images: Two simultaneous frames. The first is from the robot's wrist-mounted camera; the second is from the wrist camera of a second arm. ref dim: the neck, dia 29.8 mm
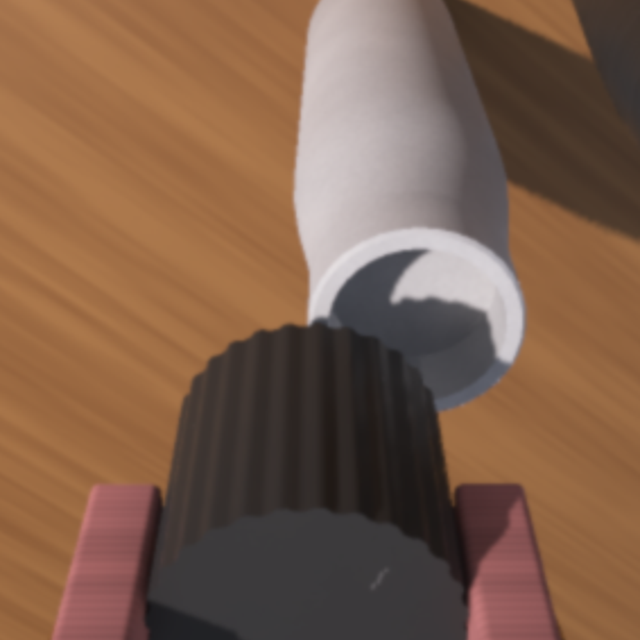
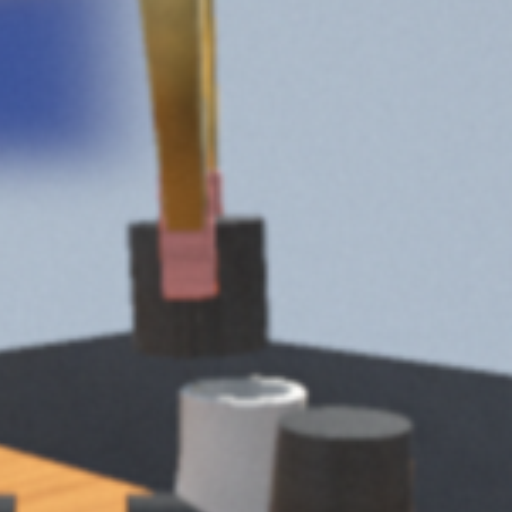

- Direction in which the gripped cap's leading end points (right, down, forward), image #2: [0.07, 0.97, 0.21]
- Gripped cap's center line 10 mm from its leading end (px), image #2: (200, 307)
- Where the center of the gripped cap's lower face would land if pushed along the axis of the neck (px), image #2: (202, 377)

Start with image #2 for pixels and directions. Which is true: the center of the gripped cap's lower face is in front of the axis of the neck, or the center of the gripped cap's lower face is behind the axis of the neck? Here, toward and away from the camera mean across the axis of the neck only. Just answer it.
Behind

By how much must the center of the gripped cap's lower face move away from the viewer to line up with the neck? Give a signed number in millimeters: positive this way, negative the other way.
-15
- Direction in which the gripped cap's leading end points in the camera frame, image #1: [0.00, -0.47, 0.88]
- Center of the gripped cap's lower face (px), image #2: (202, 346)
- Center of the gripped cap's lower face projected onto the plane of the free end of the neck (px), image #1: (310, 394)

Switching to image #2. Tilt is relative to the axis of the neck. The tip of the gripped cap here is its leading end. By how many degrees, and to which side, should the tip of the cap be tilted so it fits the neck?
3° to the left

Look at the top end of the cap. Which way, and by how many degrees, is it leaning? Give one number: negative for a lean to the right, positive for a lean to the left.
+3°
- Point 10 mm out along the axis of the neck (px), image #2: (243, 348)
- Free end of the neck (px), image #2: (243, 389)
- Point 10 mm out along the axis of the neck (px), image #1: (422, 370)
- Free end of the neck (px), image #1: (417, 328)
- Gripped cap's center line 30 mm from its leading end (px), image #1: (307, 614)
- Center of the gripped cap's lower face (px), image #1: (309, 430)

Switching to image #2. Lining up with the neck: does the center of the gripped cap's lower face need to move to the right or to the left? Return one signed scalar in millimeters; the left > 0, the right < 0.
-10

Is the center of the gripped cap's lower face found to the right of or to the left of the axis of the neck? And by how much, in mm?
Left, 10 mm
